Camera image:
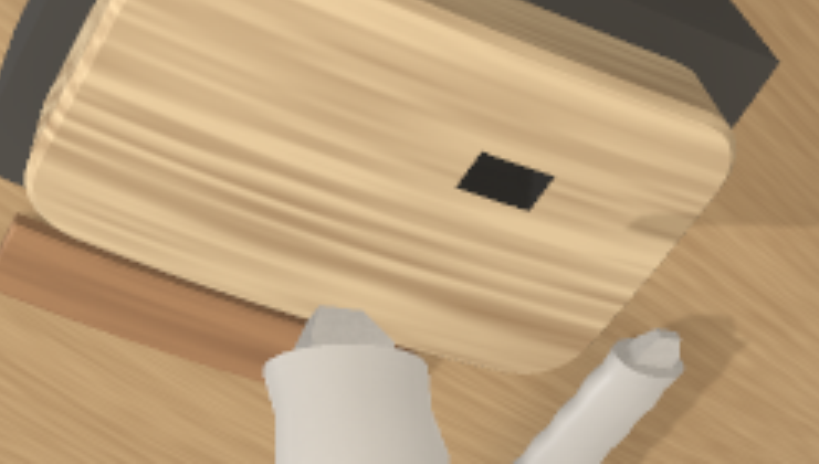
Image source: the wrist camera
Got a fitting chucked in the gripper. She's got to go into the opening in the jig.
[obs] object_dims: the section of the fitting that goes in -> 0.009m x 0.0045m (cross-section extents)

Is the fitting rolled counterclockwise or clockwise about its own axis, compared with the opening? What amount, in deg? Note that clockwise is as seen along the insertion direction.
3° counterclockwise
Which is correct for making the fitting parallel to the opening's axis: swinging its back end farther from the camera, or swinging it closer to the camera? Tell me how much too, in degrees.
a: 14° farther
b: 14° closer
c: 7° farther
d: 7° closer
b
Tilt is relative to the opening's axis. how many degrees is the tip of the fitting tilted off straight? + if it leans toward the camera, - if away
+14°
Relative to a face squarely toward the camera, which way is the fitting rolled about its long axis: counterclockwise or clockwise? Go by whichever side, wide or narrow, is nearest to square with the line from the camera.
Clockwise
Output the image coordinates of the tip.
(336, 314)
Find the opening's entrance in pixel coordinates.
(505, 182)
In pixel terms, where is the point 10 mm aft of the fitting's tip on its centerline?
(352, 398)
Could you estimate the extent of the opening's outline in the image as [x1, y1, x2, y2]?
[454, 151, 555, 211]
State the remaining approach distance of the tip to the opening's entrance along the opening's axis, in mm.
17.9 mm
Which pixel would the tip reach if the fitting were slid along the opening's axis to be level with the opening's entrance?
(324, 203)
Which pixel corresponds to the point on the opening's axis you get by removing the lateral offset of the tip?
(540, 287)
